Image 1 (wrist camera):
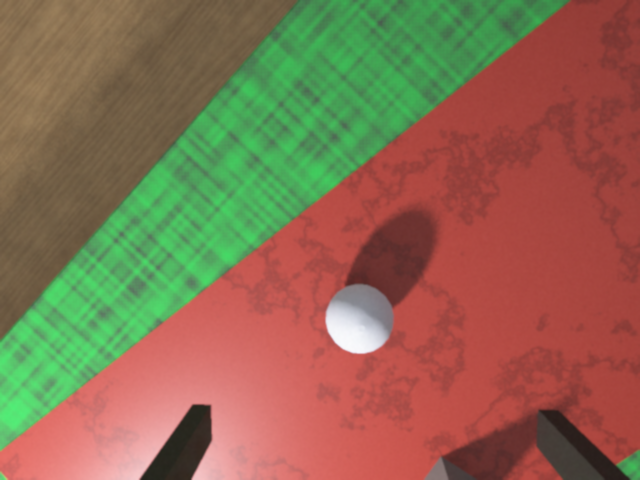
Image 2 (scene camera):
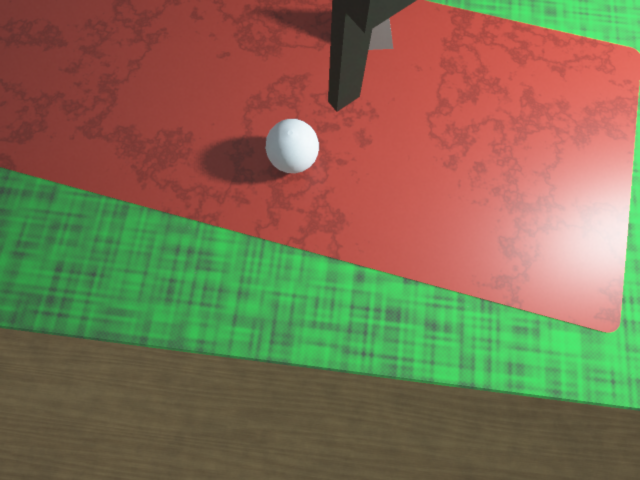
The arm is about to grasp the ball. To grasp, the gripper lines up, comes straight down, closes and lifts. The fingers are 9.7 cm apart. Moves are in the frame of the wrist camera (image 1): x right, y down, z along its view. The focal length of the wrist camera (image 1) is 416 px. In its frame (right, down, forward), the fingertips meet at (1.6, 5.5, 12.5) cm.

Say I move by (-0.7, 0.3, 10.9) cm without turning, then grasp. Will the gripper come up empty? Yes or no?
Yes

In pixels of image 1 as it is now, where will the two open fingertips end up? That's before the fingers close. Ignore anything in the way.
(250, 342) and (422, 343)
